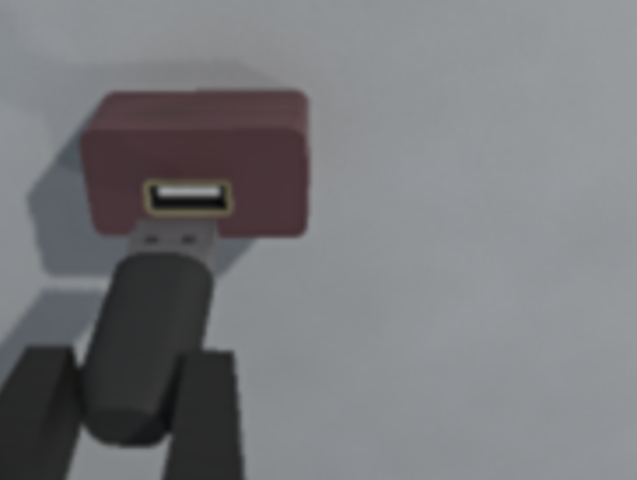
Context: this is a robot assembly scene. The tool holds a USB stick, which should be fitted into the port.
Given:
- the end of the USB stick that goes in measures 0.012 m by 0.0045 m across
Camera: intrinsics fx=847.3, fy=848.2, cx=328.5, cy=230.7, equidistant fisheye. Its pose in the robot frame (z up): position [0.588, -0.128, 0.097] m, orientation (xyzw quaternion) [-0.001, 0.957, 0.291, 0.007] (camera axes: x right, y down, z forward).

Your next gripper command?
It's lined up and straight, so push it straight in.
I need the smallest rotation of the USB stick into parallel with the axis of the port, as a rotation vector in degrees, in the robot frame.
[0, 0, 0]
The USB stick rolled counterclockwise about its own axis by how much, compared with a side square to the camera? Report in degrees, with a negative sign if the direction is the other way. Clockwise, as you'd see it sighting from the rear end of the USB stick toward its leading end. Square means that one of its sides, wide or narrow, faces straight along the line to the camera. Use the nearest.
19
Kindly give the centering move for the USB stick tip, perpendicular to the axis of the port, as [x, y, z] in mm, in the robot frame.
[-0.1, 0.0, 0.0]
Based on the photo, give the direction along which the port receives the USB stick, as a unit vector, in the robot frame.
[0.00, 0.00, -1.00]
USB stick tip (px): (178, 230)
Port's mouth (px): (187, 197)
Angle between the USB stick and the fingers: 0 degrees
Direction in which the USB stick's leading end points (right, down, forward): [0.01, -0.56, 0.83]
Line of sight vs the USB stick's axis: 35 degrees
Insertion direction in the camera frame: [0.01, -0.56, 0.83]
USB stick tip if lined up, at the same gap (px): (178, 230)
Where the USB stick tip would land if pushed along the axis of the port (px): (187, 198)
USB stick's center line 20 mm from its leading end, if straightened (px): (153, 316)
